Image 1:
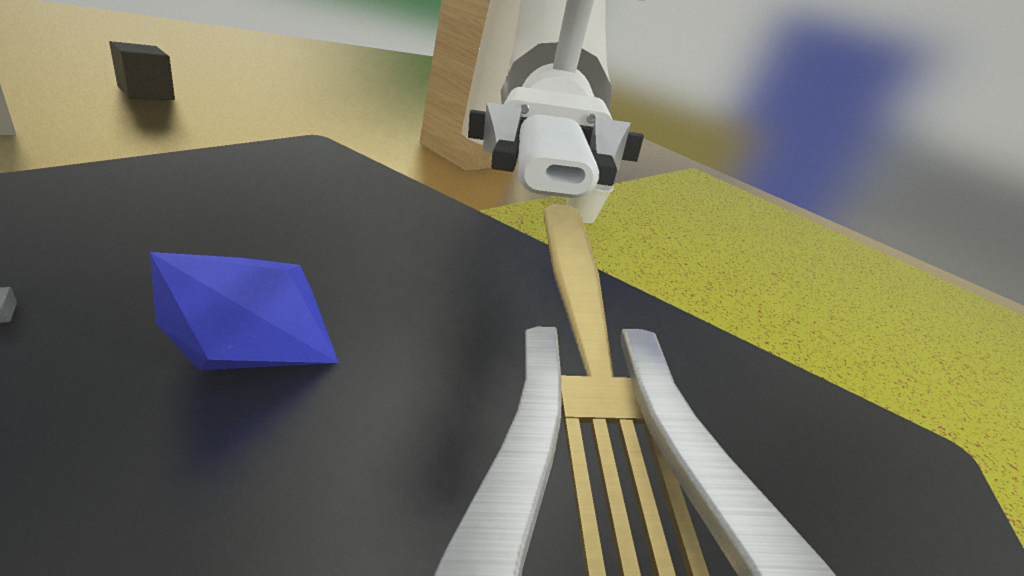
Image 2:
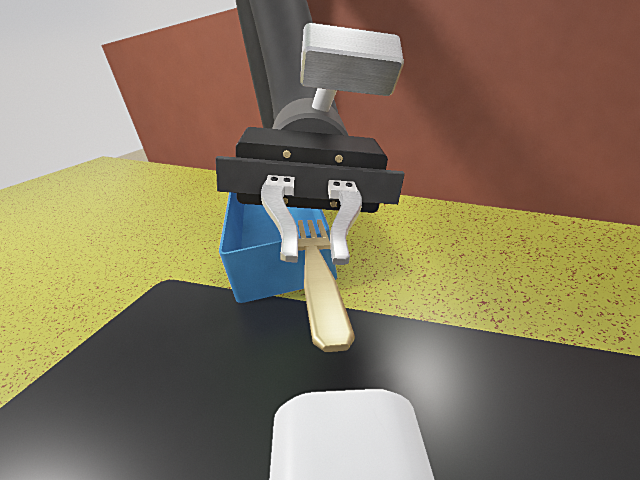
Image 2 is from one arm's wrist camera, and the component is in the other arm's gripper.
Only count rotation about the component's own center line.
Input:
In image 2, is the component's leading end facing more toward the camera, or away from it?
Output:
toward
